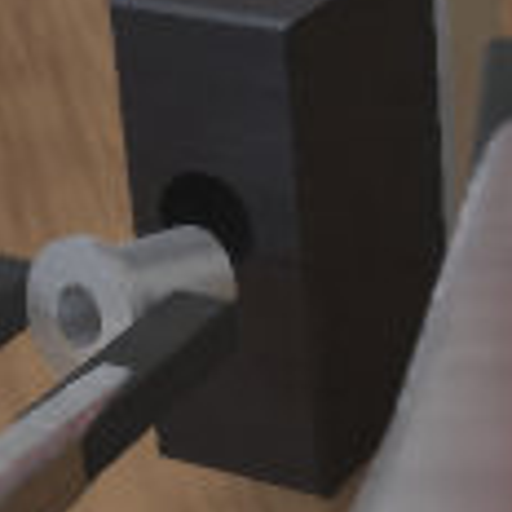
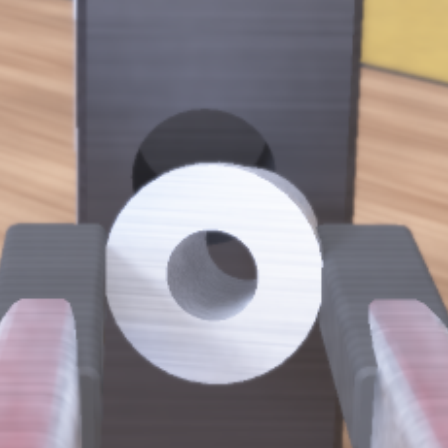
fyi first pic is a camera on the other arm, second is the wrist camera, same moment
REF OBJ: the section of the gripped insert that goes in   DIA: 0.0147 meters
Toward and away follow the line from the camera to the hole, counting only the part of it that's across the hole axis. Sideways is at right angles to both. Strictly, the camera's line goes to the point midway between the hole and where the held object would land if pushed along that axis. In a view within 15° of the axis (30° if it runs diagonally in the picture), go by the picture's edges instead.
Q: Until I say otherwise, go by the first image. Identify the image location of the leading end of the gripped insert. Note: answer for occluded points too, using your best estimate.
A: (195, 279)

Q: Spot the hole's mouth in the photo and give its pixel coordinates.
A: (206, 222)

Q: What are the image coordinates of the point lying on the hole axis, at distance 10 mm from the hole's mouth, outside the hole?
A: (162, 254)

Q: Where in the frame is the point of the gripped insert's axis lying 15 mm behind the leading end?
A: (106, 308)

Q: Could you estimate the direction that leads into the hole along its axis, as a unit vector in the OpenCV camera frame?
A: [0.38, -0.32, 0.87]

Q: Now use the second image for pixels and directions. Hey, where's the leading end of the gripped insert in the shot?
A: (246, 239)

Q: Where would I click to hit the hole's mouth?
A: (204, 178)

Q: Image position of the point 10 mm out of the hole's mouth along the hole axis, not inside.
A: (205, 209)

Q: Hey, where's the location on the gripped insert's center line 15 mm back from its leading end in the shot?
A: (220, 266)

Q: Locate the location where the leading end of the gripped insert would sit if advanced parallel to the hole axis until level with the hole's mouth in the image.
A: (243, 210)

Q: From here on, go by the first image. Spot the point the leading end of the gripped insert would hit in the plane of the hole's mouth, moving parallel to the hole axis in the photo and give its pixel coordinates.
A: (233, 250)

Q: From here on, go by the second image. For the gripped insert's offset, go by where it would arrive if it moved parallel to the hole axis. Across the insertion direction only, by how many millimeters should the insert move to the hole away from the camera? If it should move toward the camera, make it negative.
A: -3.9 mm

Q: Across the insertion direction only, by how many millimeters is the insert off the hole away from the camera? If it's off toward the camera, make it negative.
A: +3.9 mm

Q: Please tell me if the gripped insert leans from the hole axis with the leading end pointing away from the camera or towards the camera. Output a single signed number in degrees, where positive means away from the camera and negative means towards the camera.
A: 12

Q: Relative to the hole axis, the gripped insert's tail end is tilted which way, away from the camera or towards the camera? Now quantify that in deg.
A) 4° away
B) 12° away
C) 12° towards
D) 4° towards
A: C

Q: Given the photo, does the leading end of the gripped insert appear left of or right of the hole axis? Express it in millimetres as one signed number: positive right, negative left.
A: 3.8

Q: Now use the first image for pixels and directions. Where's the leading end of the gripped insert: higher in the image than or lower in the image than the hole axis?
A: Lower

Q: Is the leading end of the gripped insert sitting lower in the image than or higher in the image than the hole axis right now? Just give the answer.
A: Lower
